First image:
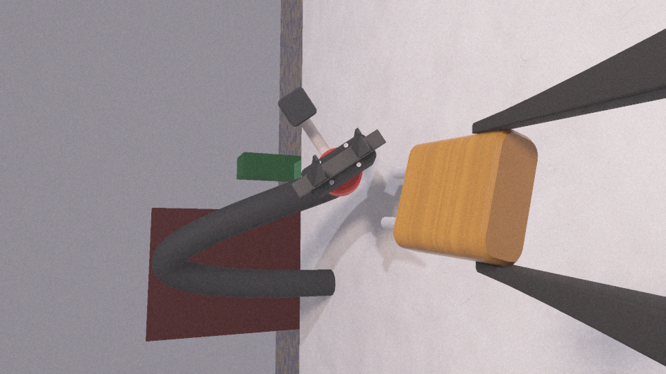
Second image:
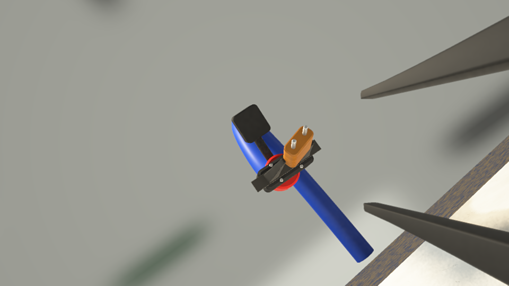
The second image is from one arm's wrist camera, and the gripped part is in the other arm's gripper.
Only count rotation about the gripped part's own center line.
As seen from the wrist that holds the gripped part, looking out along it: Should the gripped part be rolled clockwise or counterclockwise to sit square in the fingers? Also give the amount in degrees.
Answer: counterclockwise, 16°

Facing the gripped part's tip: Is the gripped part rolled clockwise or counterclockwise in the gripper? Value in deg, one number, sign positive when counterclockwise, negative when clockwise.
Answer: 16

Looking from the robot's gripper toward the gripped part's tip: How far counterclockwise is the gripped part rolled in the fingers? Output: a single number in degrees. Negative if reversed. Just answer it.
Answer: -16
